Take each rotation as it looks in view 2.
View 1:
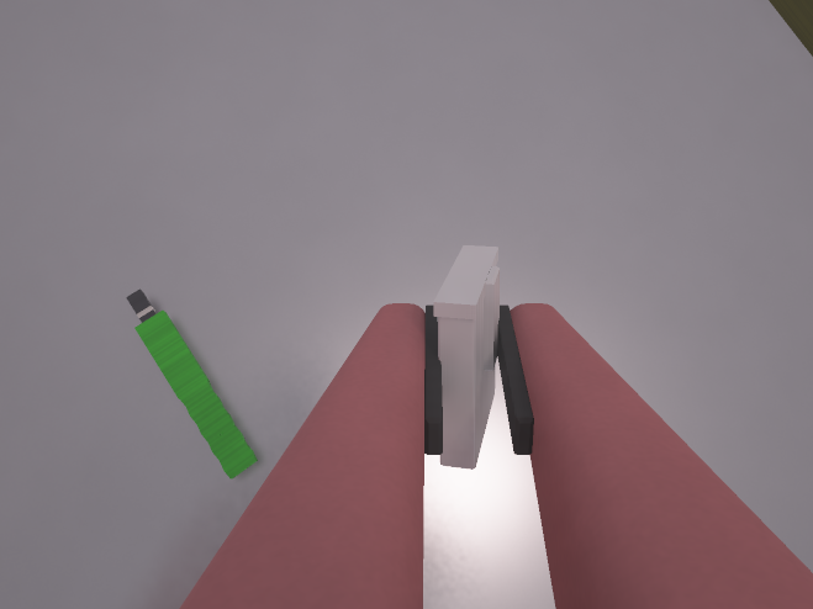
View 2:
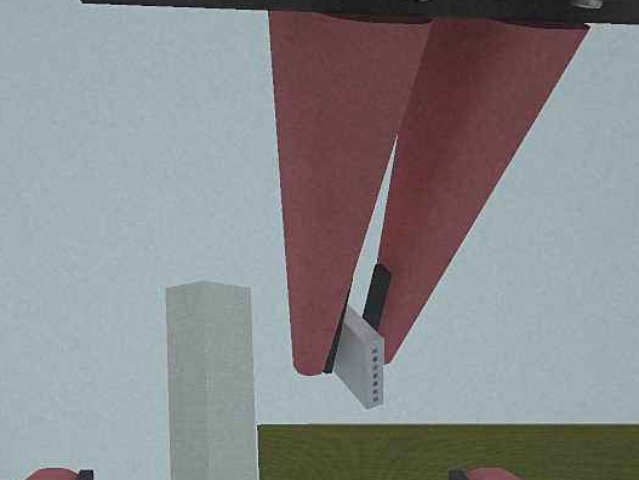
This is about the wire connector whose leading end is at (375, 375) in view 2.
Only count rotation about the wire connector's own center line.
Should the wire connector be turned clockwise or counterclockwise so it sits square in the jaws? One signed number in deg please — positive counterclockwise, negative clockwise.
-13
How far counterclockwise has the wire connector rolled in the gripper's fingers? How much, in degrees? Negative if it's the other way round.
13
